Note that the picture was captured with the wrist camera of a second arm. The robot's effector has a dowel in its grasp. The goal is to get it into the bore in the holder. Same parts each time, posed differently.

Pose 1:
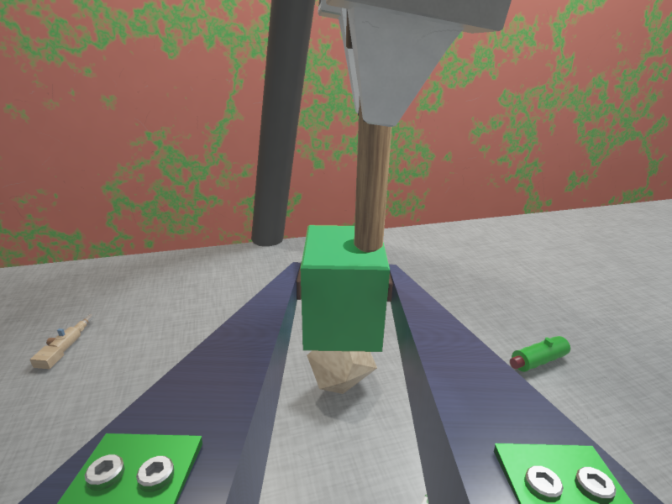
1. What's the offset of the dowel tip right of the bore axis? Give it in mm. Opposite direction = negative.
3.4
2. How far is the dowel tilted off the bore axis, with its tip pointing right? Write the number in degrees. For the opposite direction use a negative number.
0
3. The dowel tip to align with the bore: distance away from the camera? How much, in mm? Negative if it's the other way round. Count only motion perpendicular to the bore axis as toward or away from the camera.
14.7

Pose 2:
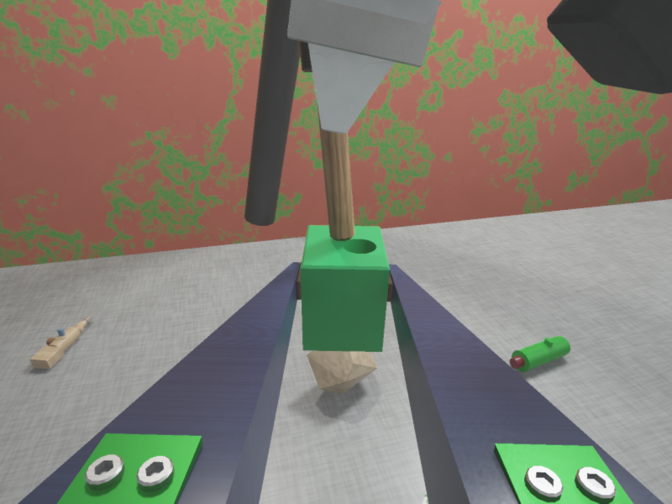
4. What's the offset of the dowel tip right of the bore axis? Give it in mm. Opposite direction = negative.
-7.3
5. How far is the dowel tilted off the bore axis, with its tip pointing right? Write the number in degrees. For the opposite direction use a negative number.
6
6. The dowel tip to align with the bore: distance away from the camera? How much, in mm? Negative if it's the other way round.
-5.2

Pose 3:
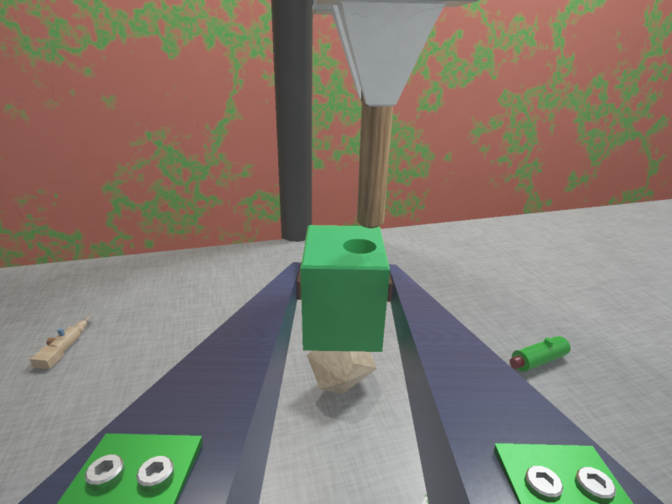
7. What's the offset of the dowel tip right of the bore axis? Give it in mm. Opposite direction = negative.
3.7
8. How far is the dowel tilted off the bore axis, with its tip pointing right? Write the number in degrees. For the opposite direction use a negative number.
0
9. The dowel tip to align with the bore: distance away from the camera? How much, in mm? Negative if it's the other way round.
1.7

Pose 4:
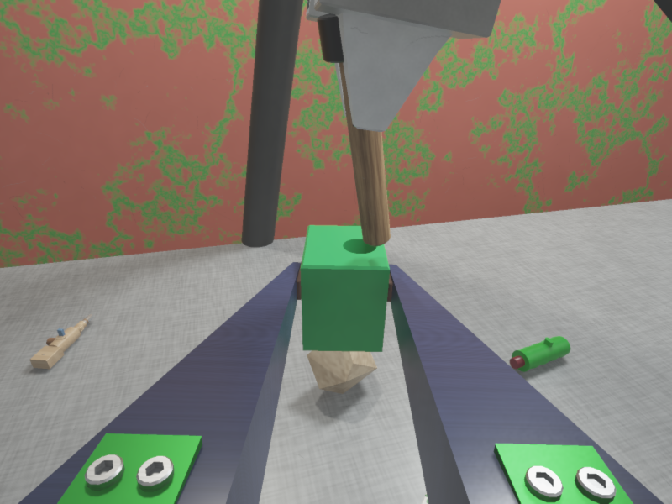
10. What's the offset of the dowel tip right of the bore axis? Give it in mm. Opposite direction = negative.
6.8
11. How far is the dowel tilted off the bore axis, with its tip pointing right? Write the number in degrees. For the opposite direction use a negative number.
9
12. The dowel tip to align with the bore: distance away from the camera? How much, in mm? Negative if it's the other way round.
7.8

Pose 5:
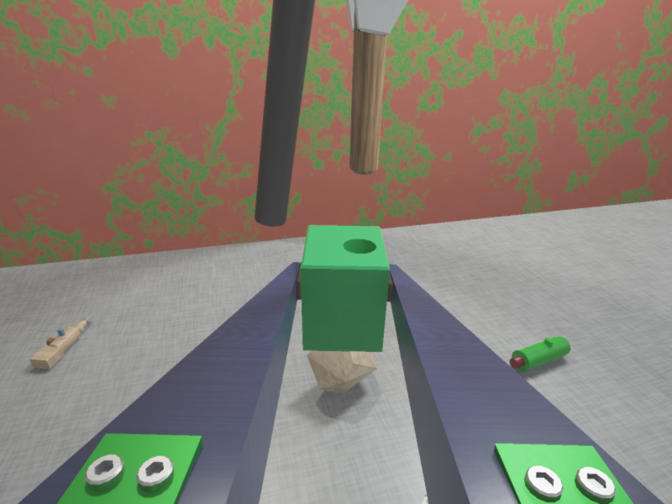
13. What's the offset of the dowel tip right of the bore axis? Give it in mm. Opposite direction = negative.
0.0
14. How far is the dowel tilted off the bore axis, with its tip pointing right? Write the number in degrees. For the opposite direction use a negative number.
0
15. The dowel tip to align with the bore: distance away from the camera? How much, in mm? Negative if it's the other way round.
0.0

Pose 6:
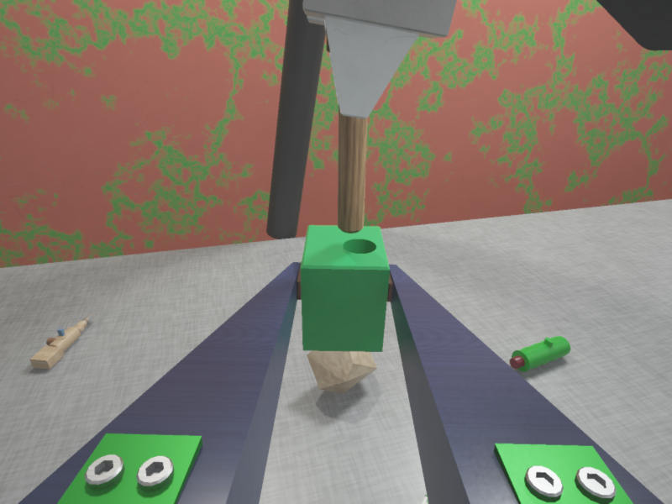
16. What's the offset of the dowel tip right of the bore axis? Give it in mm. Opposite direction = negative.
-4.0
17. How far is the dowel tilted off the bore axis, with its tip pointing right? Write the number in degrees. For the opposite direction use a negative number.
1
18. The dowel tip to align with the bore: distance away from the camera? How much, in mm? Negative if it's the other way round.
-2.1
